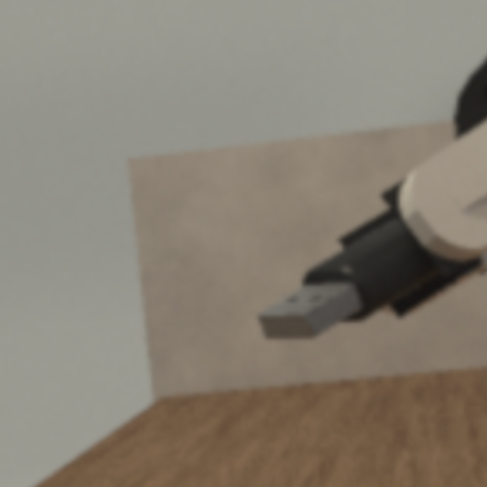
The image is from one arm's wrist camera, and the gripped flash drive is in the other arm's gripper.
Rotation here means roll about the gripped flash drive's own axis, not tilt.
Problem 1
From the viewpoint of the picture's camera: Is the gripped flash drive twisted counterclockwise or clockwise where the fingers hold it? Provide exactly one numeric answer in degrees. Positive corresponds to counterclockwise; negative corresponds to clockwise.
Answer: -27.8
